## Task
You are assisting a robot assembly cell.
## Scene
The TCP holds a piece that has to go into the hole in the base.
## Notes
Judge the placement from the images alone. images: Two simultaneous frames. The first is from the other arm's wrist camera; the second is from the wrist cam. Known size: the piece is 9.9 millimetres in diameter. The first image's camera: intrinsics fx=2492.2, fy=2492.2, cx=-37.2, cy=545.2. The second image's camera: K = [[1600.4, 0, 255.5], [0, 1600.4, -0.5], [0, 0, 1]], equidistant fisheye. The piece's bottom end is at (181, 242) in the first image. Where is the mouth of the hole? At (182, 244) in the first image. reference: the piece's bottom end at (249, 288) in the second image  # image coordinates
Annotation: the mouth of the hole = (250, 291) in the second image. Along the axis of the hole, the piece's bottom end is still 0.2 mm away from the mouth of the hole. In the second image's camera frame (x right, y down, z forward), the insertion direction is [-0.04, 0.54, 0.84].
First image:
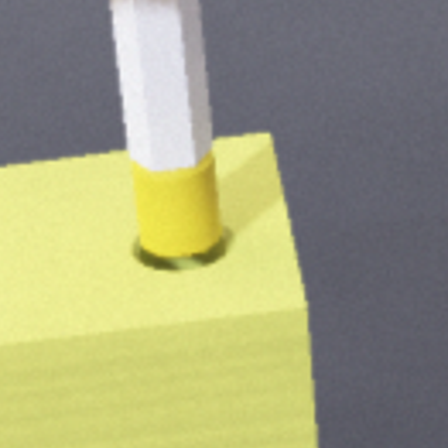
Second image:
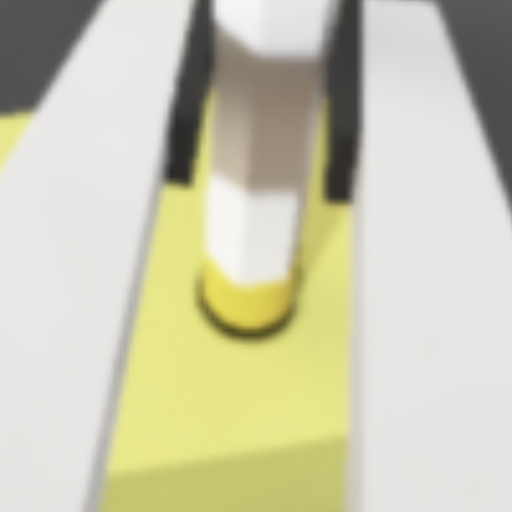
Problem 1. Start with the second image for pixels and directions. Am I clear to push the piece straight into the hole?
Yes. It's lined up and straight, so guide it straight in.
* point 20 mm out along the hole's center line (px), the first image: (166, 95)
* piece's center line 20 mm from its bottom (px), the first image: (165, 93)
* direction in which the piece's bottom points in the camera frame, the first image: [0.15, 0.80, 0.59]
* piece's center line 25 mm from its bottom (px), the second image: (259, 191)
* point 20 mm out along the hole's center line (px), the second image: (259, 215)
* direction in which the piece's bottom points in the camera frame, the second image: [-0.04, 0.54, 0.84]
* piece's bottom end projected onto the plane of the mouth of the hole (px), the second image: (249, 289)
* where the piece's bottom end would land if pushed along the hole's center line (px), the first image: (181, 243)

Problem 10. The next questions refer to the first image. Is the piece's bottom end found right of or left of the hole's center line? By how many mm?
0 mm
